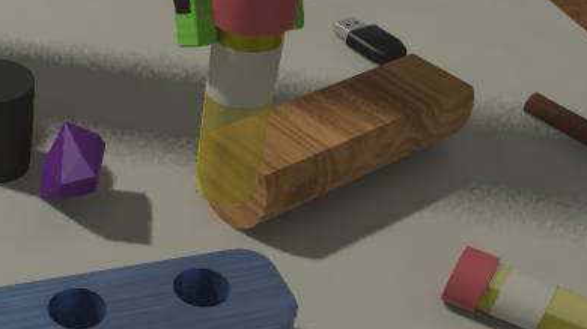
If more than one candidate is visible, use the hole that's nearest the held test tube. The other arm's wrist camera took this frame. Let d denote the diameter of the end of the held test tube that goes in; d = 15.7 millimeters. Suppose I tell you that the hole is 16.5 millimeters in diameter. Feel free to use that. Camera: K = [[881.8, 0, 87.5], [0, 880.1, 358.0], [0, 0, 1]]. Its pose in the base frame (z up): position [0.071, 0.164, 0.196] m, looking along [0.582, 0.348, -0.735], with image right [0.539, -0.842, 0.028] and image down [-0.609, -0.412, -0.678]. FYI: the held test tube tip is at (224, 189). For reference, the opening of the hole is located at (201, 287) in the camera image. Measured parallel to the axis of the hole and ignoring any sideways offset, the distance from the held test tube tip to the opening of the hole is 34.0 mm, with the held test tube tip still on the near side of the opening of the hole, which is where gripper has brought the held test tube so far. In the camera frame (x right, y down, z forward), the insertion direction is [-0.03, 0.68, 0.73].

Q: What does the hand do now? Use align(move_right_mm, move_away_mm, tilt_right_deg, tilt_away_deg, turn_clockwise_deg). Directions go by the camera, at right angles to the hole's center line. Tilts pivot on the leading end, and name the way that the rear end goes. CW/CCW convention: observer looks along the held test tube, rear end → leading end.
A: align(-1.6, -0.4, 1, 1, 0)
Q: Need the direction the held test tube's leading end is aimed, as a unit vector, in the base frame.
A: [0.02, -0.01, -1.00]
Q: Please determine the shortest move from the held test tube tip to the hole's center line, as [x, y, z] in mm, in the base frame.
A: [-0.9, 1.3, 0.0]
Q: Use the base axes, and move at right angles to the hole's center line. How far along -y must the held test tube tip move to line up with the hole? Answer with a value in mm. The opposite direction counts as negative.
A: -1
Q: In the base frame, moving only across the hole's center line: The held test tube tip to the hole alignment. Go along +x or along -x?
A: -x
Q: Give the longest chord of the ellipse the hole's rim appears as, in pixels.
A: 58 px
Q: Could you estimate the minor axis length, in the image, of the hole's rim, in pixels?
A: 39 px
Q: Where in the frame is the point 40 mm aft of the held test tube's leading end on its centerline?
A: (247, 43)
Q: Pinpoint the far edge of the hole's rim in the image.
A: (205, 268)
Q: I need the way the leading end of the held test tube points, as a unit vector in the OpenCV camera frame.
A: [-0.01, 0.67, 0.74]
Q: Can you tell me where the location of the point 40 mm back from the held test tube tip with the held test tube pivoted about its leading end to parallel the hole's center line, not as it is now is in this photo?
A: (249, 42)
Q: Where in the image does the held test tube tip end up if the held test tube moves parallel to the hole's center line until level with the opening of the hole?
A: (207, 287)
